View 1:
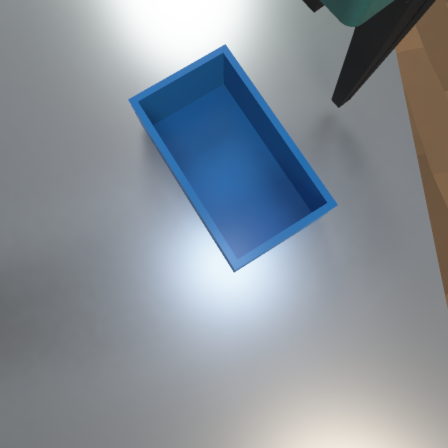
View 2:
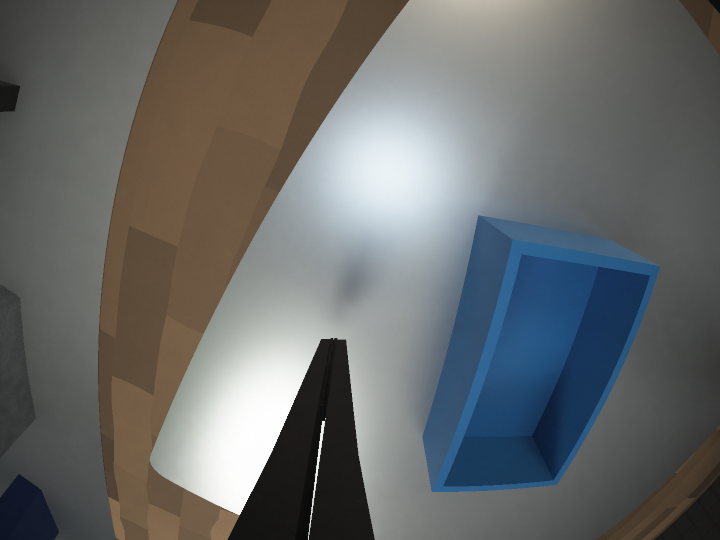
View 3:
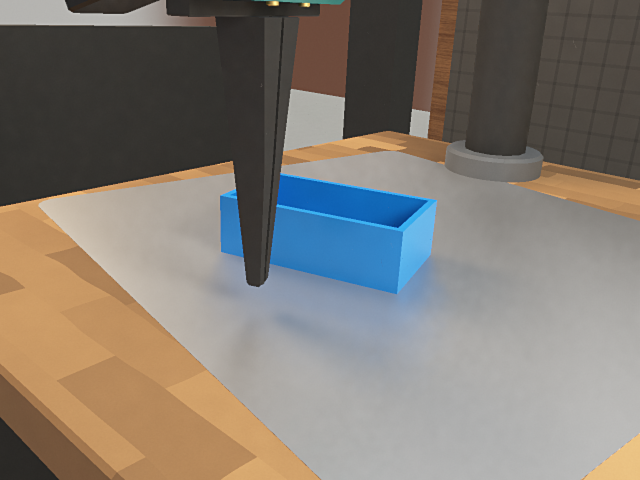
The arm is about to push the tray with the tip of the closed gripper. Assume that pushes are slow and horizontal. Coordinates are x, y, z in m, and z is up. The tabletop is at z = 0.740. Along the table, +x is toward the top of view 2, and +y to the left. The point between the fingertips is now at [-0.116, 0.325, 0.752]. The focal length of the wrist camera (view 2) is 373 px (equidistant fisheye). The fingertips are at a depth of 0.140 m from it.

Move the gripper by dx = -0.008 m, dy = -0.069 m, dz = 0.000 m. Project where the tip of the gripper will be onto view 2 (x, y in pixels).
[503, 358]

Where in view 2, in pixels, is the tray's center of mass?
[526, 364]

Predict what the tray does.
It slides along with almost no turn.

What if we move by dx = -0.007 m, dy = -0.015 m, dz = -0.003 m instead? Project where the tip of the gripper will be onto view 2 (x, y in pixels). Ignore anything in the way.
[374, 356]
